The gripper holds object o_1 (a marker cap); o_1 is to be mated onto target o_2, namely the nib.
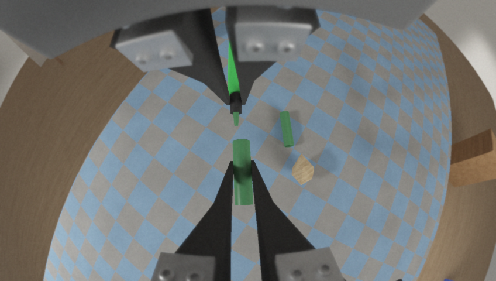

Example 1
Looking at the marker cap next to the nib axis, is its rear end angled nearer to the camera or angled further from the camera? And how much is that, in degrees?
nearer, 5 degrees
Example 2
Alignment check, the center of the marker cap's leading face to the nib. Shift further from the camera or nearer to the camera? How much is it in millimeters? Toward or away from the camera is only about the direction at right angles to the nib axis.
Unclear from this view: somewhere between 9.0 mm nearer and 2.0 mm further. I'd look again from closer, or from another side.
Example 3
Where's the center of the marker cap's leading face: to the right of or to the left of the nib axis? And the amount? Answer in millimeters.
right, 3.5 mm
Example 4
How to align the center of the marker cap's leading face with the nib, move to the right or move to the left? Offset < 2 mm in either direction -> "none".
left
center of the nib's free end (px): [236, 125]
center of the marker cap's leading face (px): [241, 141]
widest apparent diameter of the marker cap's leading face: 17 px
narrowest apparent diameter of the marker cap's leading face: 5 px
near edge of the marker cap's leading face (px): [241, 138]
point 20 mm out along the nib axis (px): [236, 151]
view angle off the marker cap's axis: 73 degrees
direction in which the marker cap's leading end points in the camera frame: [-0.05, -0.96, 0.29]
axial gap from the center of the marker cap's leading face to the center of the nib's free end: 11.9 mm
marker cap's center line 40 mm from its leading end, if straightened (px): [242, 194]
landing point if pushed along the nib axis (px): [240, 126]
